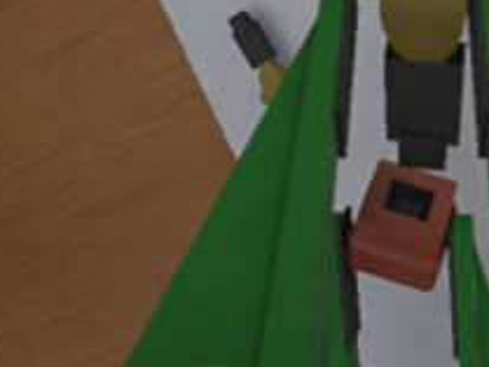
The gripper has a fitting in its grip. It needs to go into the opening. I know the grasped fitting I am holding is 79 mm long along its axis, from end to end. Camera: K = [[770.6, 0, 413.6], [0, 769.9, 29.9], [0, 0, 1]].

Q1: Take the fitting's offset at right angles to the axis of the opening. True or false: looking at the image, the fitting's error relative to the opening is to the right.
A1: True

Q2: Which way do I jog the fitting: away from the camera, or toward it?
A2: toward

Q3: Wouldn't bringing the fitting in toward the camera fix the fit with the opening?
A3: Yes

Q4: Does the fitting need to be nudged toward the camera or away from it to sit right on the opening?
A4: Toward it

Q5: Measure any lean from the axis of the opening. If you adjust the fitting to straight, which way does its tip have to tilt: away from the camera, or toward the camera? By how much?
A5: Away from the camera, 4.7 degrees

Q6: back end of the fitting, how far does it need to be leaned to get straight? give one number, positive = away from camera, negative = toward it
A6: -4.7°

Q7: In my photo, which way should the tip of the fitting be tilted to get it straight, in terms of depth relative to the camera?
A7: Away from the camera

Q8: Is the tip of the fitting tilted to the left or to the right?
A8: The tip is tilted to the right.

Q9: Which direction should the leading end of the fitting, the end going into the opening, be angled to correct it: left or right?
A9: left

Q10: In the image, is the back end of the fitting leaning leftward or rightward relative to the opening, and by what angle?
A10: Leftward, 7.0°

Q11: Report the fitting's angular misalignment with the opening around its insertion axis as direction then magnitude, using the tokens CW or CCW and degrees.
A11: CCW 9.0

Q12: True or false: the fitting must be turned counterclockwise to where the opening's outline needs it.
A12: False

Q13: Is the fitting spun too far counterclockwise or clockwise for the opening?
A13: Counterclockwise
